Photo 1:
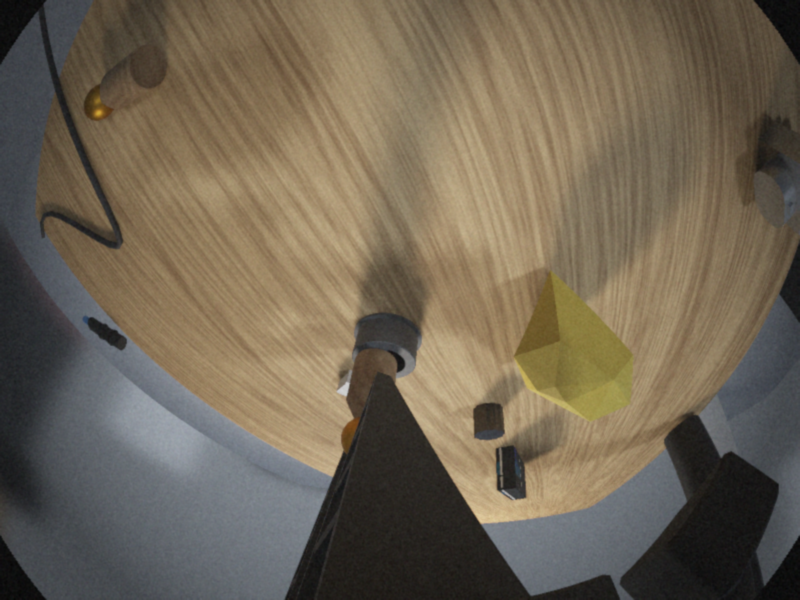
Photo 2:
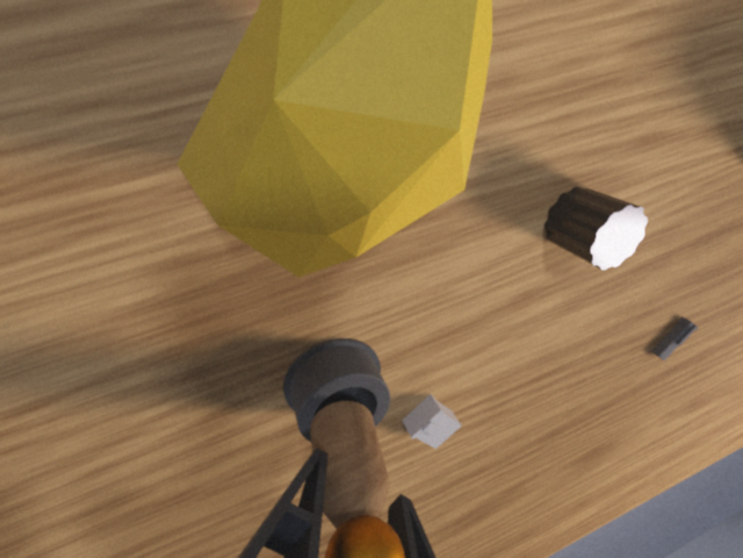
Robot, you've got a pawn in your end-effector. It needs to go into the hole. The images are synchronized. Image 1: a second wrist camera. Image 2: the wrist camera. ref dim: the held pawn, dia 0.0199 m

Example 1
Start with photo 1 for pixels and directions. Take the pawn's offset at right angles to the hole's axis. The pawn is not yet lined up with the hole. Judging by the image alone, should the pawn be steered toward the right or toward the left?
Toward the right
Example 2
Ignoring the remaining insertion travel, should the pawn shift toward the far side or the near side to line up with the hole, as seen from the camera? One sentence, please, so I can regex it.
It should shift toward the far side.
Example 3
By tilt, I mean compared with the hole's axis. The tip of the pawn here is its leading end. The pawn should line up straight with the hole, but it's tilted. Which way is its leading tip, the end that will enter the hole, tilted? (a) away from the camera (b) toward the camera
a
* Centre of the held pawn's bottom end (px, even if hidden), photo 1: (375, 363)
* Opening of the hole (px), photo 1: (383, 362)
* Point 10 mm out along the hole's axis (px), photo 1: (380, 379)
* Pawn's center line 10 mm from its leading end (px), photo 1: (373, 379)
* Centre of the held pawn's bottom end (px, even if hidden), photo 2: (342, 424)
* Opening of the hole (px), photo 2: (346, 412)
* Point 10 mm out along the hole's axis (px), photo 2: (355, 437)
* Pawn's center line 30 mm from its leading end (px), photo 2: (356, 514)
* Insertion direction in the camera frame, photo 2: [-0.34, -0.47, 0.81]
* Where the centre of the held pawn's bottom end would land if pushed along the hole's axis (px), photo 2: (340, 420)
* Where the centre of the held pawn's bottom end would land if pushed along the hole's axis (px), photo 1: (376, 360)
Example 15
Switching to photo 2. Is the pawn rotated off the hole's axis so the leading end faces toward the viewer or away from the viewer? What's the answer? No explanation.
Away
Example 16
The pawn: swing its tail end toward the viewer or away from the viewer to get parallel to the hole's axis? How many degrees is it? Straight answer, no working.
Away, 7.8 deg
